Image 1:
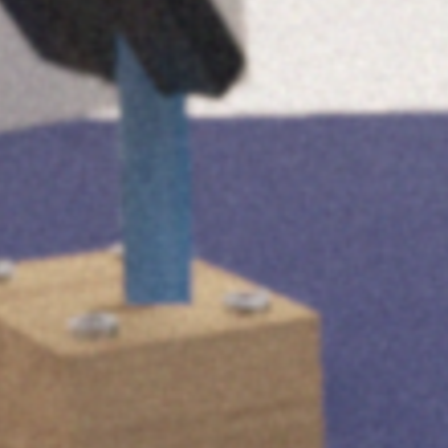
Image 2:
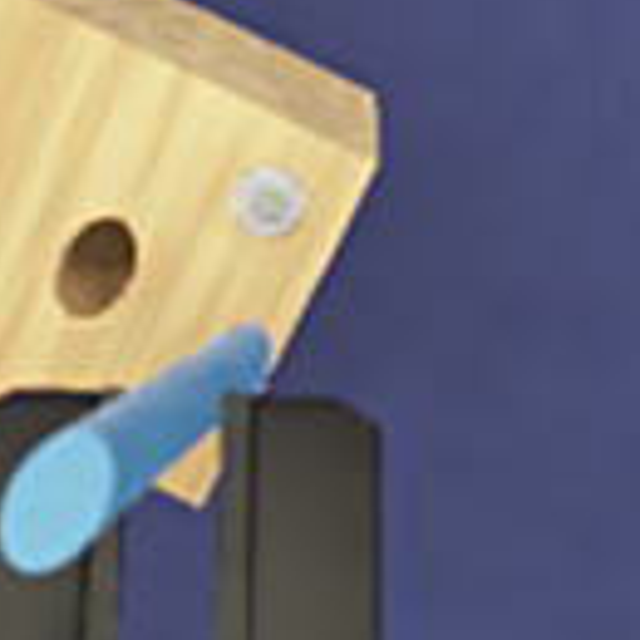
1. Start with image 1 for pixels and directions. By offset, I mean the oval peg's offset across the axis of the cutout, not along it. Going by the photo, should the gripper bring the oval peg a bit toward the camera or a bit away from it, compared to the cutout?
A bit away from the camera, 11.1 mm.
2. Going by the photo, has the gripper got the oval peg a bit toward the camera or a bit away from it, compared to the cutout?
A bit toward the camera, 11.1 mm.
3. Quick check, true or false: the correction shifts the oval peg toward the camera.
False
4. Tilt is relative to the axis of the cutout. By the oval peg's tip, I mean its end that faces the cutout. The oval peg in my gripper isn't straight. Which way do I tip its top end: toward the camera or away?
Toward the camera.
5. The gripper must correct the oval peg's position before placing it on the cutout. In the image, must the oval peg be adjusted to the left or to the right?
To the left
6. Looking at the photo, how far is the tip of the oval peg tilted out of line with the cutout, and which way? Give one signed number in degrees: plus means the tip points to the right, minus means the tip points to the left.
-3°
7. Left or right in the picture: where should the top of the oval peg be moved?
Left
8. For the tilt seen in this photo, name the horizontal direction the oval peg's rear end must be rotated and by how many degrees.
Left, 3°
